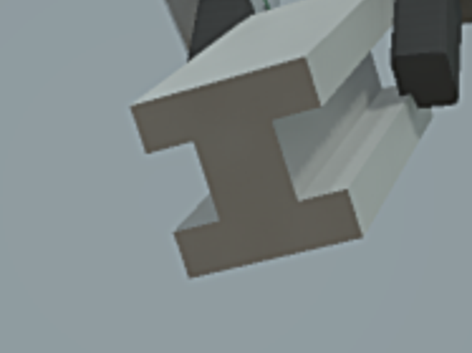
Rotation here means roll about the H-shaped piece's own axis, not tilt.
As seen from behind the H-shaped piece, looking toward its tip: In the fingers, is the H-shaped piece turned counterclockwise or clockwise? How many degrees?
9.2° clockwise

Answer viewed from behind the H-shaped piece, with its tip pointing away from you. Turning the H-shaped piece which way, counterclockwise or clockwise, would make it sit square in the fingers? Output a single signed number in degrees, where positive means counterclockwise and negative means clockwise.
9.2
